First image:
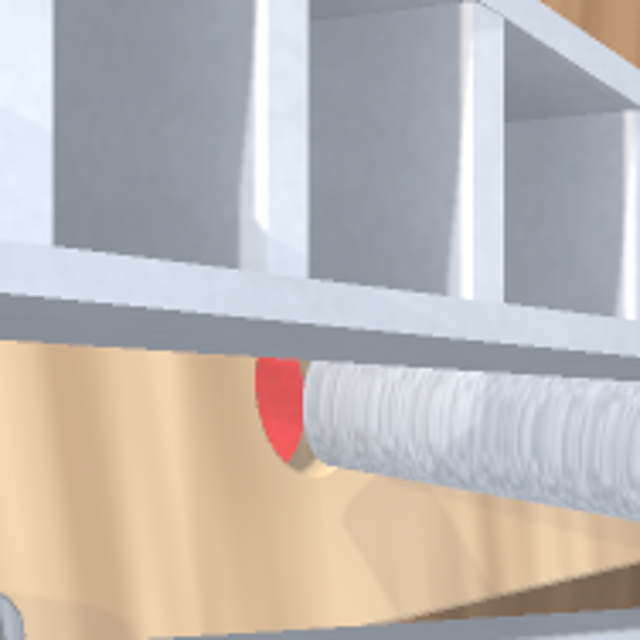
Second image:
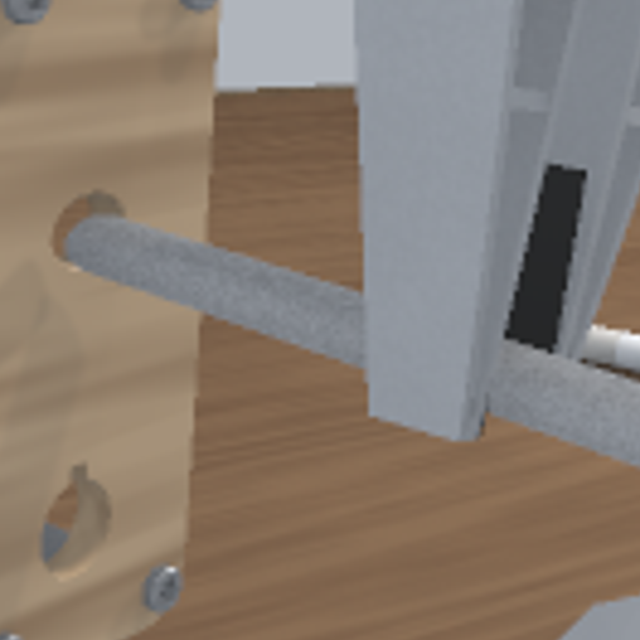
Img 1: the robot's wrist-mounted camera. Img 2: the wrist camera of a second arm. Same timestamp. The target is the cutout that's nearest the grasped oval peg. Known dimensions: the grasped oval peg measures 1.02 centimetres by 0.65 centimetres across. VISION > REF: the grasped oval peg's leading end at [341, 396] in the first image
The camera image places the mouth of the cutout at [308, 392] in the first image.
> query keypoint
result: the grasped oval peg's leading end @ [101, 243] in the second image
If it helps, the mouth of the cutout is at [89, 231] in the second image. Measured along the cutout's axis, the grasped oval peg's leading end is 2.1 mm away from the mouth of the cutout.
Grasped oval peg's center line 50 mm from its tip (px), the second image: [466, 365]
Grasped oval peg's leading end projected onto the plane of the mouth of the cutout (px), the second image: [87, 240]
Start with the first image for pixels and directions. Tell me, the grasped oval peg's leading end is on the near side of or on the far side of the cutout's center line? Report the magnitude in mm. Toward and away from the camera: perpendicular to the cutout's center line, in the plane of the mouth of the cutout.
Far side, 1.0 mm
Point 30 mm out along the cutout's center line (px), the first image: [637, 383]
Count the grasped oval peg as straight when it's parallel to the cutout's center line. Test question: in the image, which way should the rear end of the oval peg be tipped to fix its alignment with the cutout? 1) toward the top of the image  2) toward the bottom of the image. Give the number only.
1
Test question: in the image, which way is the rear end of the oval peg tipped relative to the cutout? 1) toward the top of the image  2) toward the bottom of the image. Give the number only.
2
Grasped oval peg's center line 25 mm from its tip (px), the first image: [617, 441]
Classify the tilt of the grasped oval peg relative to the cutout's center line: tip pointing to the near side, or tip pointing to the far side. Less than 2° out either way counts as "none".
none
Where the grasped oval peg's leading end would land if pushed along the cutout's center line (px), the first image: [320, 396]
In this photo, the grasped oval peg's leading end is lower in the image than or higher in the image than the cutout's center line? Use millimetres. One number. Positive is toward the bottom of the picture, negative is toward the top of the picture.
0.3
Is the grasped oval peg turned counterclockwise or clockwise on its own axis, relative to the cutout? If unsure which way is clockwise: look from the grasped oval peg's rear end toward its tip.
Clockwise
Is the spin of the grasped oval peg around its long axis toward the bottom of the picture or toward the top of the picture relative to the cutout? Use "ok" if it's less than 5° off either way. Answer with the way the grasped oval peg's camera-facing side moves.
Up
